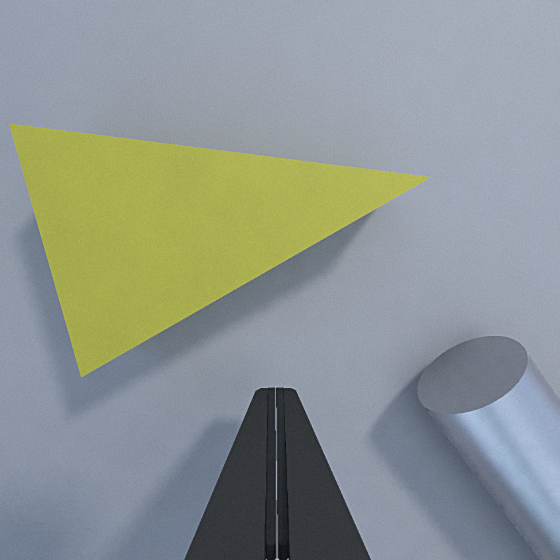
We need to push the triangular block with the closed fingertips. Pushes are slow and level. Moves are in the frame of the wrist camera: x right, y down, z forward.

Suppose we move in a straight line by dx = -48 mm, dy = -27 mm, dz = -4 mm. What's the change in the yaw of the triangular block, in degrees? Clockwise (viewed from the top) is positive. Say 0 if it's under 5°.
21

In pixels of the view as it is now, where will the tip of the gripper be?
(111, 306)

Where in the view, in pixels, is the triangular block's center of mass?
(190, 231)

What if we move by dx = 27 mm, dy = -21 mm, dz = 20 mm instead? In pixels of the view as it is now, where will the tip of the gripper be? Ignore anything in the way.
(350, 317)

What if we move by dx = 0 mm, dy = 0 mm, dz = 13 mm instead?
(275, 382)

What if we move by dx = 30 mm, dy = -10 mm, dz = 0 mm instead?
(376, 361)

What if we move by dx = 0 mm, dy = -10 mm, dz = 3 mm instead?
(275, 360)
